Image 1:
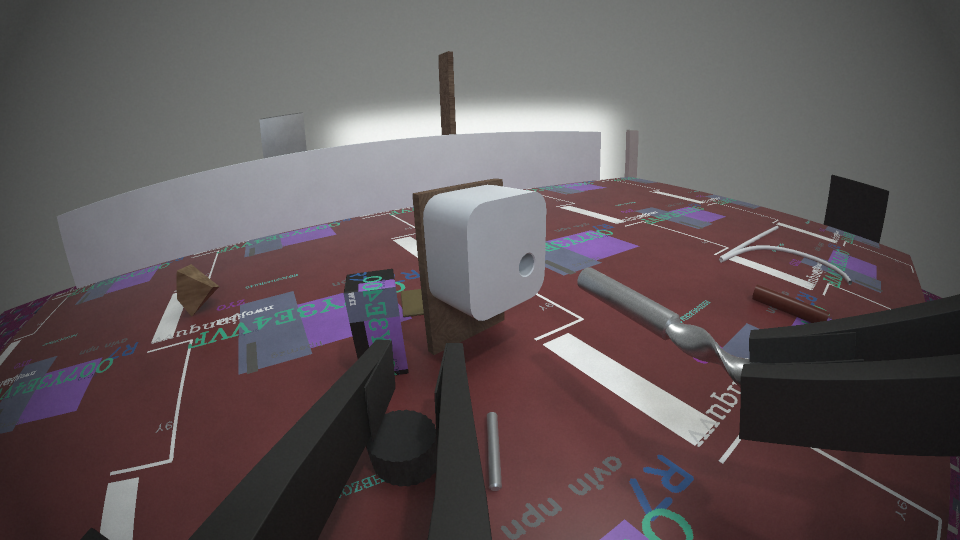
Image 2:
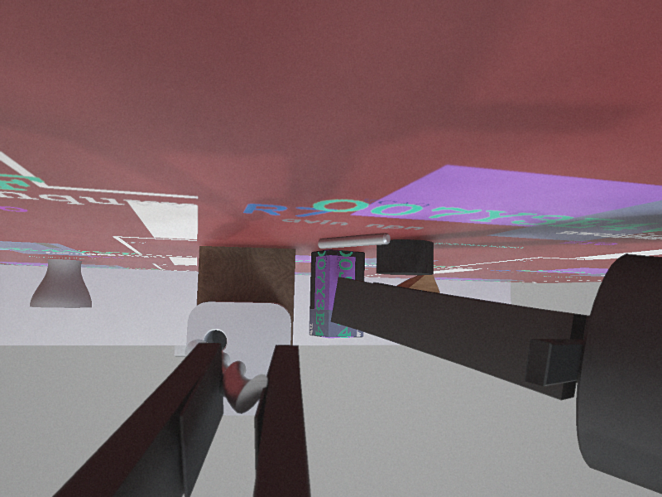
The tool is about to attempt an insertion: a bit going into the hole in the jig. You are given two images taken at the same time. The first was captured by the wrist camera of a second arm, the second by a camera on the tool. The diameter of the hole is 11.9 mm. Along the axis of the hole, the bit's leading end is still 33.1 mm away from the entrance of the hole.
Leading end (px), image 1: (584,277)
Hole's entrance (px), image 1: (527,264)
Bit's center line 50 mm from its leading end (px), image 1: (666,324)
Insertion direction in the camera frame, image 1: [-0.67, -0.26, 0.69]
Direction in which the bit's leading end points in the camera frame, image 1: [-0.44, -0.35, 0.83]
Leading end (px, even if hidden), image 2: (197,351)
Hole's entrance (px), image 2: (215,341)
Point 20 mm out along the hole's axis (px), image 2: (209,344)
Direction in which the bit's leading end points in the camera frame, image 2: [-0.36, 0.11, 0.93]
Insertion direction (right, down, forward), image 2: [-0.09, 0.10, 0.99]
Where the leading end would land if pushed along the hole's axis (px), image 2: (208,344)
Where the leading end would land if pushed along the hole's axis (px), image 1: (531,260)

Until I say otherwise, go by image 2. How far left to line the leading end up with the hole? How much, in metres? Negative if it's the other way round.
-0.0036

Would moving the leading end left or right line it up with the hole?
Right

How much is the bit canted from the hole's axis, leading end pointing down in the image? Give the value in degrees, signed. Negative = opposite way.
1

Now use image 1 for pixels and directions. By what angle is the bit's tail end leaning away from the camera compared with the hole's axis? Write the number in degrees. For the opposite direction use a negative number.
-14

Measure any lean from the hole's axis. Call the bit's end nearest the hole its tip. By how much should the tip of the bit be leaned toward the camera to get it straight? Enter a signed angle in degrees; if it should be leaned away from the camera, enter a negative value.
14°
